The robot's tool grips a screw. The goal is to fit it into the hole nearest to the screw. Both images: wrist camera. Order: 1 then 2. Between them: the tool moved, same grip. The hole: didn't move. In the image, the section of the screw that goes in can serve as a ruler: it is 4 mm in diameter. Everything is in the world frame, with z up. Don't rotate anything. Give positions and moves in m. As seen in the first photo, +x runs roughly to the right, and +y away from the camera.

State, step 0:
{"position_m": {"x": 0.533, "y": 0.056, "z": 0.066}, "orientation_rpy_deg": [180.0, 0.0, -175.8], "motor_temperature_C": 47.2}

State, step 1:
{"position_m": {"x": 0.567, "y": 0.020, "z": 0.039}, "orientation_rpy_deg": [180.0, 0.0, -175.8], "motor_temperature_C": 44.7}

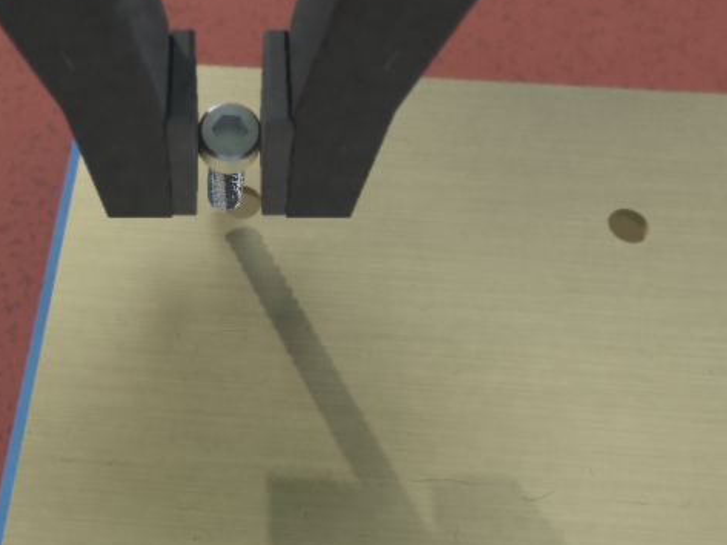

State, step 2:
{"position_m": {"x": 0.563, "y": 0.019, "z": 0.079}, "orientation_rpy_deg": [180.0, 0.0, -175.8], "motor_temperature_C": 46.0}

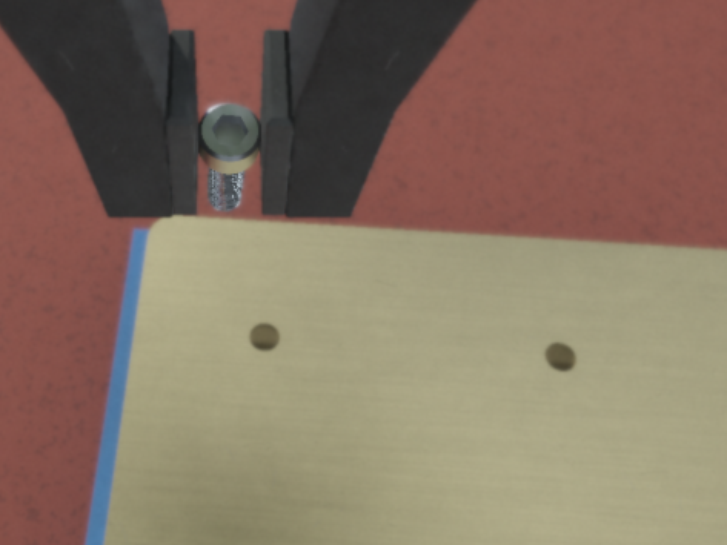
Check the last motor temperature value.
46.0 C
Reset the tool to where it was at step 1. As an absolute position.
{"x": 0.567, "y": 0.020, "z": 0.039}
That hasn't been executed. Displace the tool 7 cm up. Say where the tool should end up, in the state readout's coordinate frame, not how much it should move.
{"x": 0.563, "y": 0.019, "z": 0.149}
